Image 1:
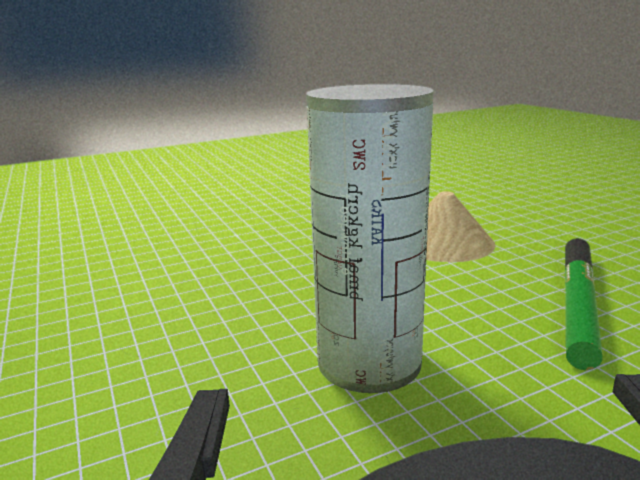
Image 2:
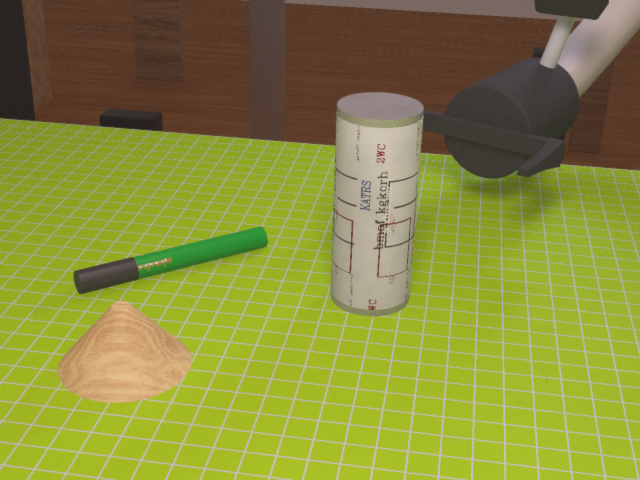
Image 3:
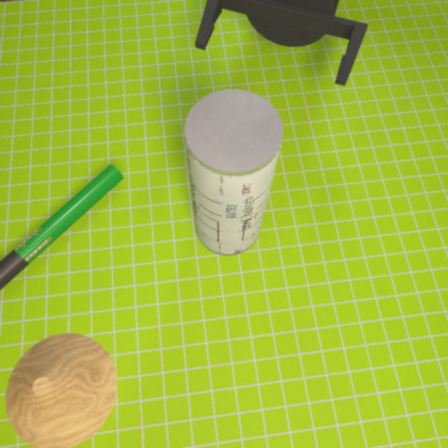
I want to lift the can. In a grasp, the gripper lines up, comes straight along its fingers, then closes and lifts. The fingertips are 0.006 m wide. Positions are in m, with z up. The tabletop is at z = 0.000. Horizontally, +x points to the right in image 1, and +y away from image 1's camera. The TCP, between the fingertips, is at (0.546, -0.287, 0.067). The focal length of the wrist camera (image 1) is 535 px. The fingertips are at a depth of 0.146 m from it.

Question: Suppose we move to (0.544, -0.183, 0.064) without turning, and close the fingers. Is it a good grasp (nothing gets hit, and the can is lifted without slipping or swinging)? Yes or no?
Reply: Yes
